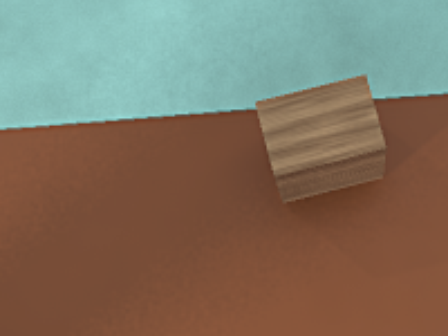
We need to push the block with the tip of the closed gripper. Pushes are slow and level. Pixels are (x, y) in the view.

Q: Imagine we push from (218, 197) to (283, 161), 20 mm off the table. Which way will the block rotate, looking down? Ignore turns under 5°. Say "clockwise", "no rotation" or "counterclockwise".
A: no rotation
